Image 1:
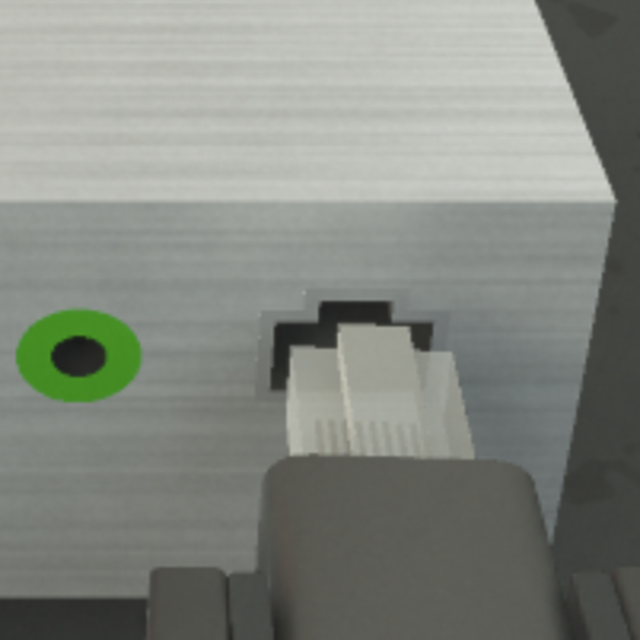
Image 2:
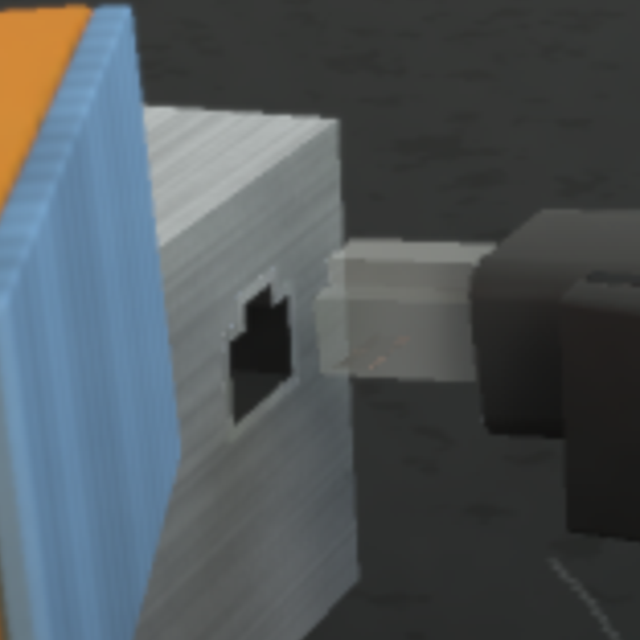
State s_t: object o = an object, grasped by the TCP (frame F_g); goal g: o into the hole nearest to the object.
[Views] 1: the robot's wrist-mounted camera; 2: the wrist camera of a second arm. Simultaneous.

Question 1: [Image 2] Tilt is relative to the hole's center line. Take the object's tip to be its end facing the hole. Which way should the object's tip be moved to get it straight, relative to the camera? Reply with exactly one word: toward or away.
toward
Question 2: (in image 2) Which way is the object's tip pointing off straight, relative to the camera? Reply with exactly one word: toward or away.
away
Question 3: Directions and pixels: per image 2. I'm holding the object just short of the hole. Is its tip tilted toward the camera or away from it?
Away from the camera.
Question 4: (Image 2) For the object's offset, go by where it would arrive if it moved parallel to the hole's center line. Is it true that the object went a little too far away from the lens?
No
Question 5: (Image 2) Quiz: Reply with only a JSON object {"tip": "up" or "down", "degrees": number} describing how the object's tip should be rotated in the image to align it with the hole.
{"tip": "up", "degrees": 2}
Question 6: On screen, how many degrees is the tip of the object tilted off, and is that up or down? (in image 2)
2°, down
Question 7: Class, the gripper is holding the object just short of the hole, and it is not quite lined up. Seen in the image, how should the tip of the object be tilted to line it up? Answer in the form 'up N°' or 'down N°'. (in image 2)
up 2°
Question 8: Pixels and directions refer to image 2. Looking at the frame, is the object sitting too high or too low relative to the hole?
Too high
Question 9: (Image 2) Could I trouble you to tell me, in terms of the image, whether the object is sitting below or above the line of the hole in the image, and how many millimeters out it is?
Above, 4 mm
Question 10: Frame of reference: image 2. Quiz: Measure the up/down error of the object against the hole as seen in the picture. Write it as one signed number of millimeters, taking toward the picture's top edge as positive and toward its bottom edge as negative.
+4 mm
